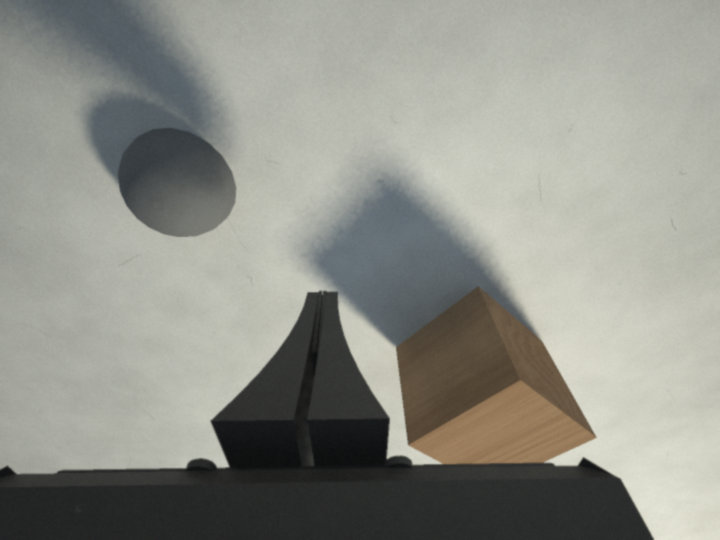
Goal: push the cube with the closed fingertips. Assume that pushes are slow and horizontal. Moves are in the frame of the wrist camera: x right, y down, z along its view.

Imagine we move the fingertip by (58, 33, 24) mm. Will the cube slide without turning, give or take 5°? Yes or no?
No

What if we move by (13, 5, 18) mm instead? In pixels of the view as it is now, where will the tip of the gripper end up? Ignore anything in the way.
(366, 320)

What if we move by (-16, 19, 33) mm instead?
(292, 351)

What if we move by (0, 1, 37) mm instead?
(332, 305)

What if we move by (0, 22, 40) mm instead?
(333, 353)

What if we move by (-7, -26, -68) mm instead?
(225, 169)

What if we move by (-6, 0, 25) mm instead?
(314, 304)
